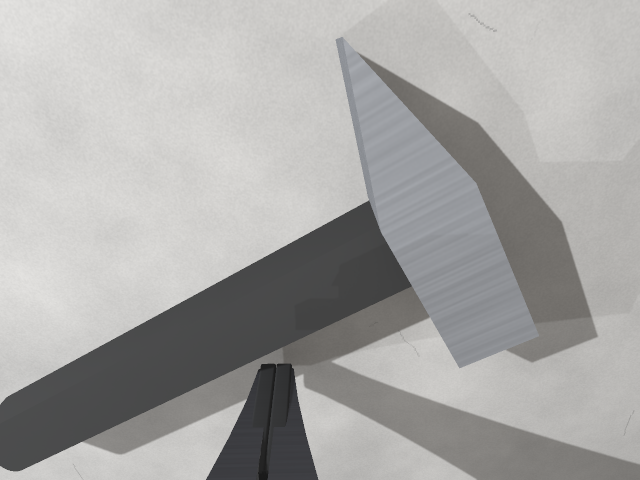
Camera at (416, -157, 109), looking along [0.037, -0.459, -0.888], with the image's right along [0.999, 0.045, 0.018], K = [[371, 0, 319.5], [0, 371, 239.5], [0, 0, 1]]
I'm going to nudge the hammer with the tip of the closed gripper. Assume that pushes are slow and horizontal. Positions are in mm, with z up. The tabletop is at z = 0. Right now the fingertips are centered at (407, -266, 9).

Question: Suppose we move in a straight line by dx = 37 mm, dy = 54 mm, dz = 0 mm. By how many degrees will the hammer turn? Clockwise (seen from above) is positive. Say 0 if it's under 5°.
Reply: 19

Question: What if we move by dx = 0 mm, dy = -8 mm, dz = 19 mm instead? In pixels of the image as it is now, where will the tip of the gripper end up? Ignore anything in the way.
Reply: (271, 436)

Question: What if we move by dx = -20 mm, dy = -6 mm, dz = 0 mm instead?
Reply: (223, 387)
